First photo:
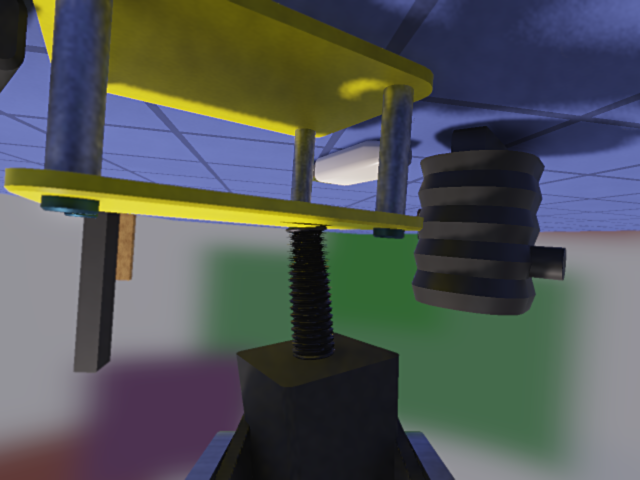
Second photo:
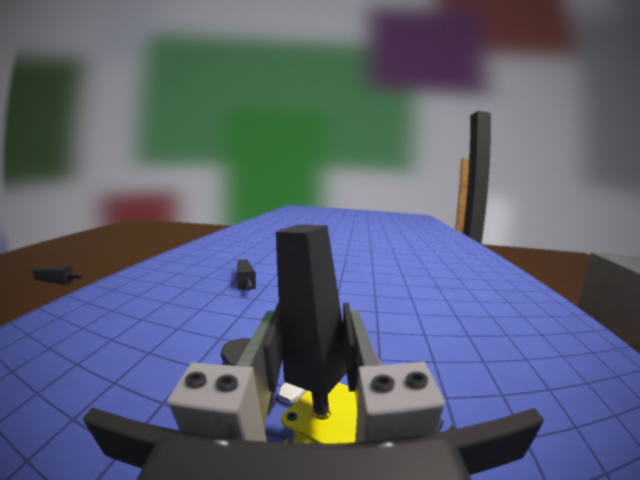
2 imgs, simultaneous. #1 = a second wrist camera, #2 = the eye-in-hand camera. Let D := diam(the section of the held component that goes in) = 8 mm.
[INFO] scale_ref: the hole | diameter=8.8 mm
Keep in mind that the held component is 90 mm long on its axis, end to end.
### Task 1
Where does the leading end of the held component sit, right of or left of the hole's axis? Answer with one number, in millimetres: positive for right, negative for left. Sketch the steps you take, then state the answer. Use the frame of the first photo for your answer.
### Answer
Tip at (306, 227), hole at (305, 223)
Gap along the axis ≈ 0.6 mm
Pushed straight in, it lands at (306, 224)
Its miss has a component of 0.6 px right
Scale that way ≈ 5.55 px/mm
Offset = 0.6 / 5.55 = 0.1 mm
Answer: 0.1
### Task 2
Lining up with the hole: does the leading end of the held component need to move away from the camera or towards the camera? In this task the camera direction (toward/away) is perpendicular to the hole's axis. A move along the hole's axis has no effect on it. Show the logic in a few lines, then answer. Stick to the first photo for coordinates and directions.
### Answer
The first photo: tip at (306, 227), hole at (305, 223)
The second photo: tip at (321, 410), hole at (321, 413)
Let g be the gap along the axis, d the offset away from the first photo's camera, and s the offset to the right in the first photo
s ≈ 0.1 mm
In the first photo it looks 0.6 mm out along the axis: 1.0 g + 0.04 d = 0.6
In the second photo it looks 1.7 mm out along the axis: 0.7 g + 0.71 d - 0.01 s = 1.7
Solving: g = 0.5 mm, d = 1.9 mm
Answer: Towards
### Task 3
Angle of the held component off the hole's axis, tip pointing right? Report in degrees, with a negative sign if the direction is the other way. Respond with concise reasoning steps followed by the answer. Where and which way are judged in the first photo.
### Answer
Tip at (306, 227)
30 mm back along its center line: (316, 391)
If it were straight, that would be at (295, 390)
The difference has a component of 21.0 px right
At about 5.46 px/mm, that's 21.0 / 5.46 = 3.8 mm
Its back end leans asin(3.8 / 30) = 7° that way, so its tip points left
Answer: -7
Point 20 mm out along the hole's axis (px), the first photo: (298, 335)
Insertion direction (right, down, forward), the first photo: [0.07, -1.00, 0.00]
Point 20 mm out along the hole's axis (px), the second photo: (323, 383)
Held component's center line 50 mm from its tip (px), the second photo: (311, 324)
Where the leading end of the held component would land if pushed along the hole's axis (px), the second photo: (321, 410)
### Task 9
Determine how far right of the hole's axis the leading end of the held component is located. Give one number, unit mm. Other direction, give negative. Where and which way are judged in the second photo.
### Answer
-0.1
